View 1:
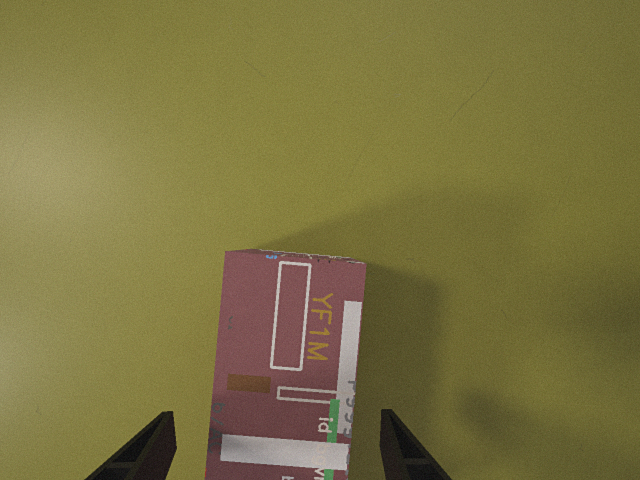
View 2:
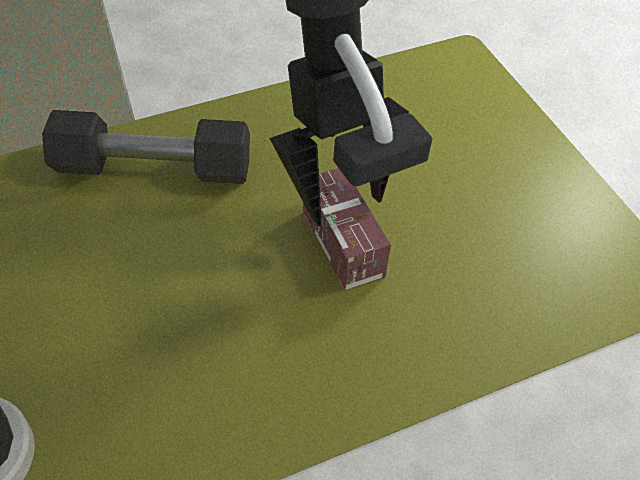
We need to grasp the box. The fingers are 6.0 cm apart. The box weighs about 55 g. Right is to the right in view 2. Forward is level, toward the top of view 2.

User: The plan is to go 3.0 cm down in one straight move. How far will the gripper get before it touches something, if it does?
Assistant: All the way
